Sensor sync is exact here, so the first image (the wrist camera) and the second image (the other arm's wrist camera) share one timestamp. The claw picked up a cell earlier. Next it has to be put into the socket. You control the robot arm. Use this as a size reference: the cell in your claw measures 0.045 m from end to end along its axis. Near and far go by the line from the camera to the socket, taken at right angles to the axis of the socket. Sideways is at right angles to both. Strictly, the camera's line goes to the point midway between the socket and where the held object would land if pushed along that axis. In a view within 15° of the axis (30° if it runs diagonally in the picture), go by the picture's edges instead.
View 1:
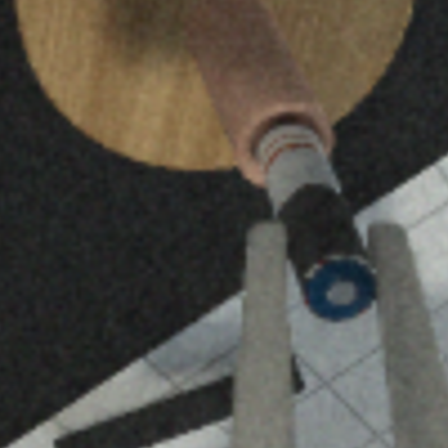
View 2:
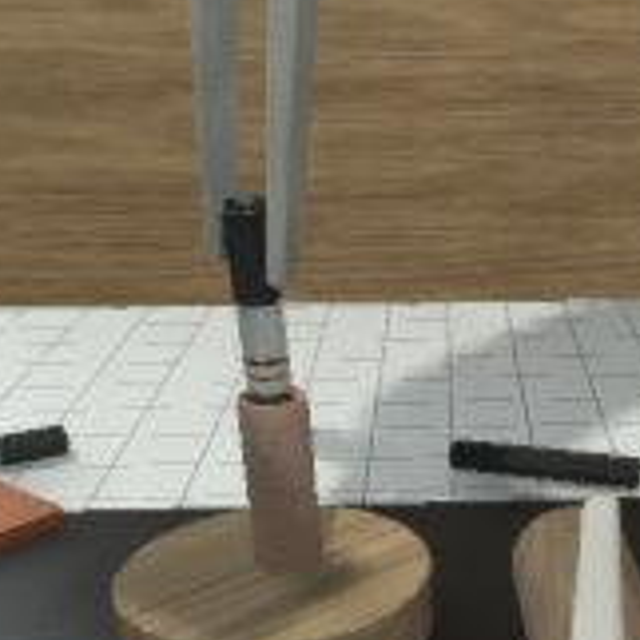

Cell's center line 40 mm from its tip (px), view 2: (247, 222)
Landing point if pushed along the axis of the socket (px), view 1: (284, 144)
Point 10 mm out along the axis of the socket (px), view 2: (267, 355)

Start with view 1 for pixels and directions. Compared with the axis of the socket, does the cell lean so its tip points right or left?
Right
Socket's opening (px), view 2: (271, 396)
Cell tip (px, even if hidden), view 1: (289, 153)
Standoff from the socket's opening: 2.8 mm
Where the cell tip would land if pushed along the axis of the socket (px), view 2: (271, 396)

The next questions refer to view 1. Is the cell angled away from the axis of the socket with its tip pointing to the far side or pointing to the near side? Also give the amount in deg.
Far side, 10°

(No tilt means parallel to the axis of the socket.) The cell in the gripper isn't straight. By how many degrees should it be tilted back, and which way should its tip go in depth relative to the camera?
10°, tip toward the camera
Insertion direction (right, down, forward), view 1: [-0.24, -0.60, 0.76]
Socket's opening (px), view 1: (284, 146)
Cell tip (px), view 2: (269, 385)
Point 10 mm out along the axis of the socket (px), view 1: (301, 179)
